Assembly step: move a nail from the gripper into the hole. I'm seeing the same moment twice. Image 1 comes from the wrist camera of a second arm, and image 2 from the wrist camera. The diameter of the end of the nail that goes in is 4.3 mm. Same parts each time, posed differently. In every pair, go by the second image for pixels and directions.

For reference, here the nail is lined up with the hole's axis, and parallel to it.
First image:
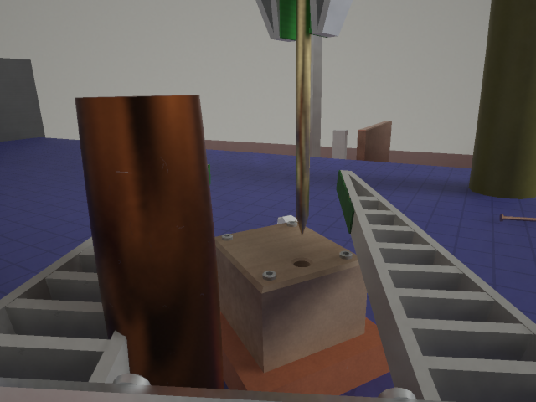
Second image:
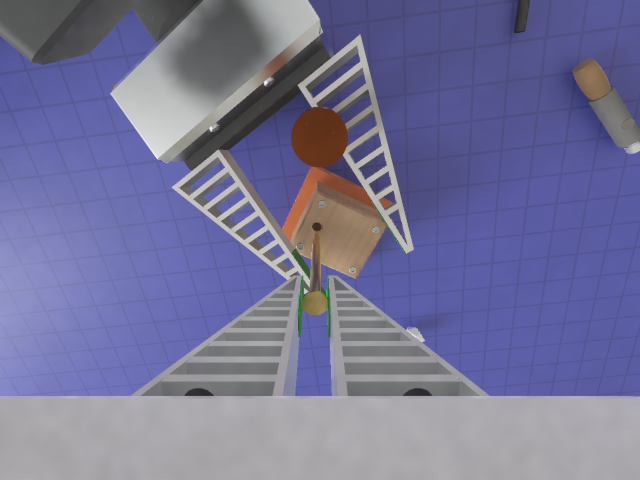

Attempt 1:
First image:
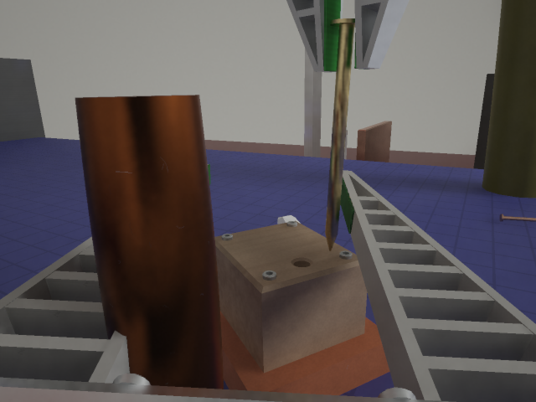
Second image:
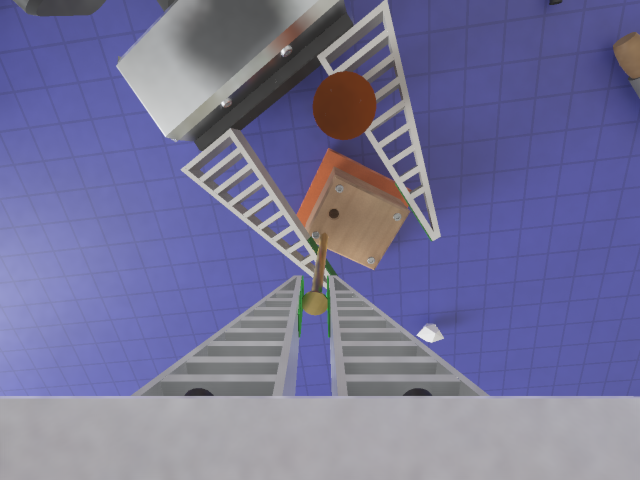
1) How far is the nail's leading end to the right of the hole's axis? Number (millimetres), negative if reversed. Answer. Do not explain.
-5.2

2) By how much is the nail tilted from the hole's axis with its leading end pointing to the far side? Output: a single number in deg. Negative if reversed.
0

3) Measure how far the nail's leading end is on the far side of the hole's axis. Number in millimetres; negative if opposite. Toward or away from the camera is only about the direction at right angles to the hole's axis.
10.4

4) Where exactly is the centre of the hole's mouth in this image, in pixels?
[333, 214]

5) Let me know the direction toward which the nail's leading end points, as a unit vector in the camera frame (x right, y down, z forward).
[0.06, -0.37, 0.93]

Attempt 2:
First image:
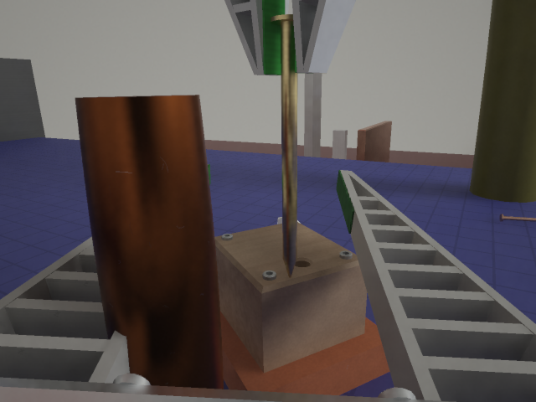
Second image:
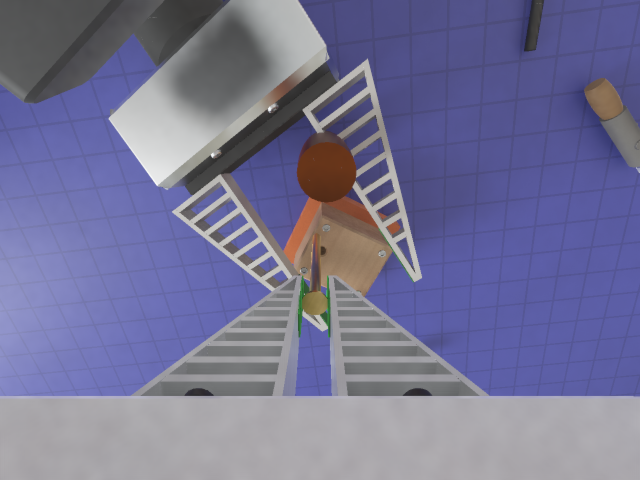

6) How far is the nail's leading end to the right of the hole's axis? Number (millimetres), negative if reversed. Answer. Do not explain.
-2.7

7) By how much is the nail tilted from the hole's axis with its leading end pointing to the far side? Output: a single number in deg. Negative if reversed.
0

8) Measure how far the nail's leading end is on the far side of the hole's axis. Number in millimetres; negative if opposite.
-11.1

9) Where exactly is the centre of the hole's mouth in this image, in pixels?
[321, 251]

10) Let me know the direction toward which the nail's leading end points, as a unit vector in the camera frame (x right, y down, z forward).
[0.00, -0.36, 0.93]

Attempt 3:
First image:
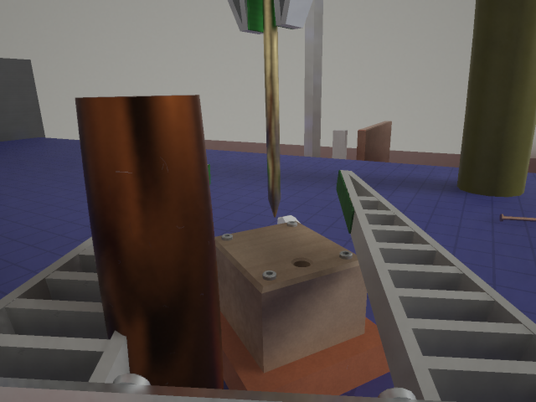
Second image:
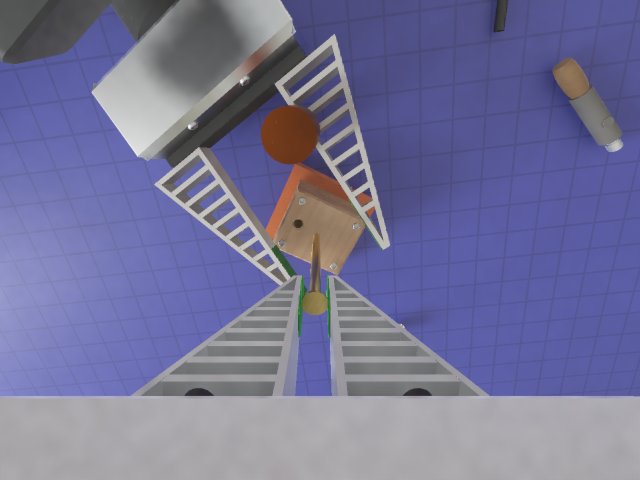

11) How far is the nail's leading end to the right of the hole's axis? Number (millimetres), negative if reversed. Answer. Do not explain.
11.5

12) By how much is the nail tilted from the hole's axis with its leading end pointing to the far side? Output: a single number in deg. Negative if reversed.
0

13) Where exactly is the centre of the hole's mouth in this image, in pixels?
[298, 224]

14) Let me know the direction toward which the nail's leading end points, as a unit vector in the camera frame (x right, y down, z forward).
[0.00, -0.36, 0.93]

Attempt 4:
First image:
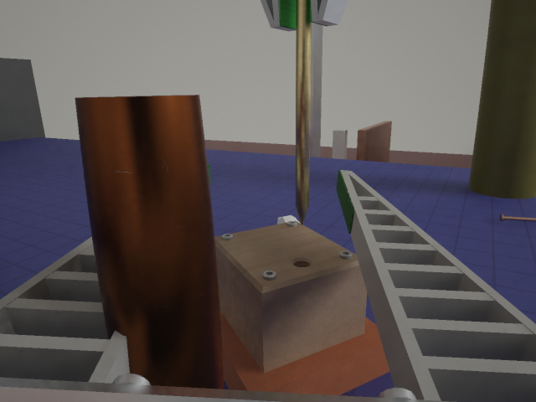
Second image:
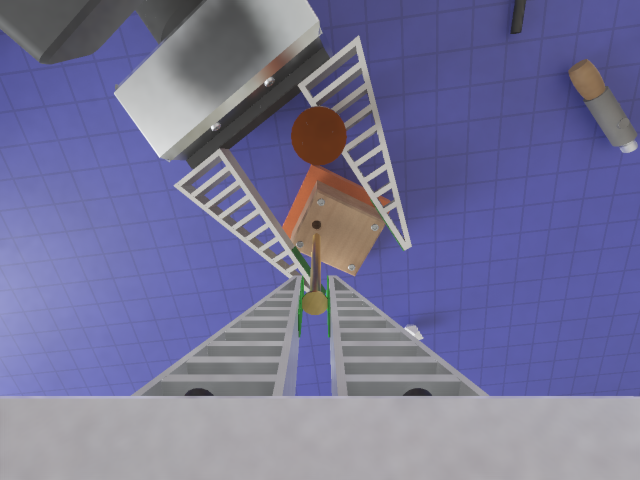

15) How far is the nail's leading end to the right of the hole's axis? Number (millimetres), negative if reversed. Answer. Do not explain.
0.3

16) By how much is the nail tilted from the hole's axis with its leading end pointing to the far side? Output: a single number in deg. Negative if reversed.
0

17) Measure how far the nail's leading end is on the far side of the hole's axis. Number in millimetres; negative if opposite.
0.3

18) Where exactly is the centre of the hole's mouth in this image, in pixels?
[316, 225]

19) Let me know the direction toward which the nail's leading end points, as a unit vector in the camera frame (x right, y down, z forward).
[0.00, -0.36, 0.93]
